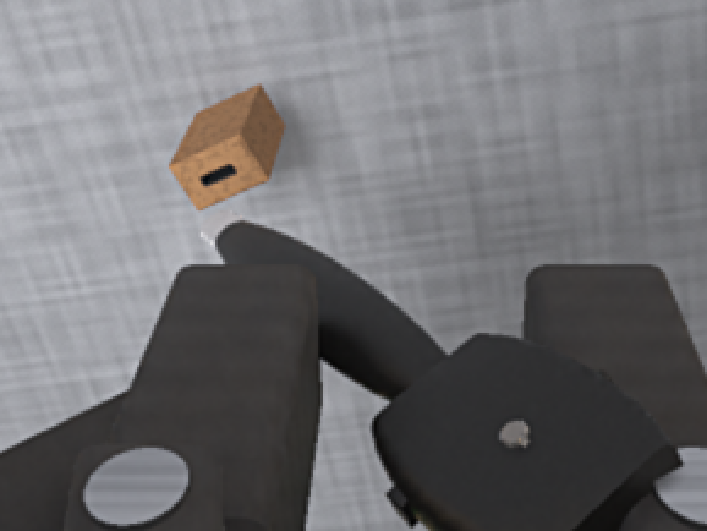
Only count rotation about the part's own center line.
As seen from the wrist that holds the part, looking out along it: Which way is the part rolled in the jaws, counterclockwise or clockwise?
counterclockwise
